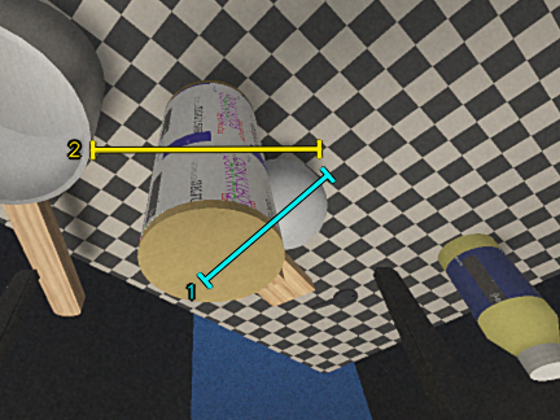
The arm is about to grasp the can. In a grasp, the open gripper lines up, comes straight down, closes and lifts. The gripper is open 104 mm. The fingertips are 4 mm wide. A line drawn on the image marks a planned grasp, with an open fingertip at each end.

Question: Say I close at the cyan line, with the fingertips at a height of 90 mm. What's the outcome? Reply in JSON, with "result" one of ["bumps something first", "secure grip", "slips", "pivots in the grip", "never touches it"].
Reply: {"result": "slips"}
